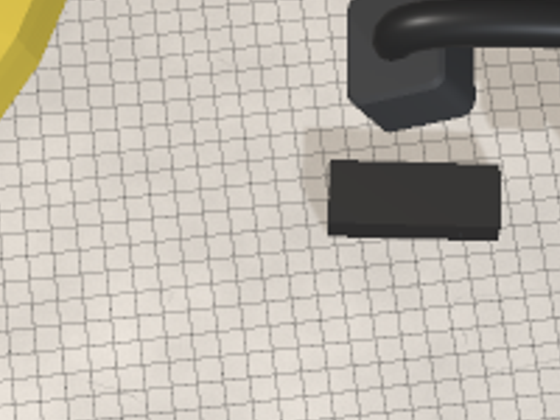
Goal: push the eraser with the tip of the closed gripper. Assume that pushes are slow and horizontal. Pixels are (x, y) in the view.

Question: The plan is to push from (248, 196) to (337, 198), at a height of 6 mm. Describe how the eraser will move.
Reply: It slides along with almost no turn.
